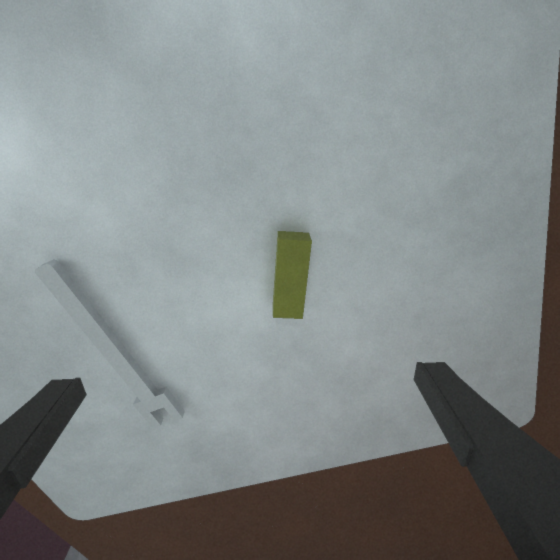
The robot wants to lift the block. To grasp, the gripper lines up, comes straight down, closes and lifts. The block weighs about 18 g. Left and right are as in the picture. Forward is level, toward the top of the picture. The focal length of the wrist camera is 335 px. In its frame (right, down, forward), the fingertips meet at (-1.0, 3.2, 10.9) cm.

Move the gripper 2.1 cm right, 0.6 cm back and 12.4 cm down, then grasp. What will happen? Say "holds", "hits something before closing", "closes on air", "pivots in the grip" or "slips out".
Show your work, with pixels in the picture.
Open fingertips: (211, 257) and (371, 250)
Their height above the table: 0.5 cm
Way in: clear.
The fingers overlap it by 1.2 cm from their tips.
Width at the pads: 2.1 cm
Once gripped, the pads press on it about 5° from head-on.
Weight: about 18 g
Center of mass: (290, 275), 1.5 cm horizontally from the middle of where it's gripped
The pads can hold that.
Answer: holds

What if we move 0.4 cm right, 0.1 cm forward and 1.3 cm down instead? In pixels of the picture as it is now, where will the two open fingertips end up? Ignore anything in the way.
(113, 355) and (412, 342)

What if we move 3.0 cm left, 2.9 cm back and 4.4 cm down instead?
(81, 366) and (306, 356)
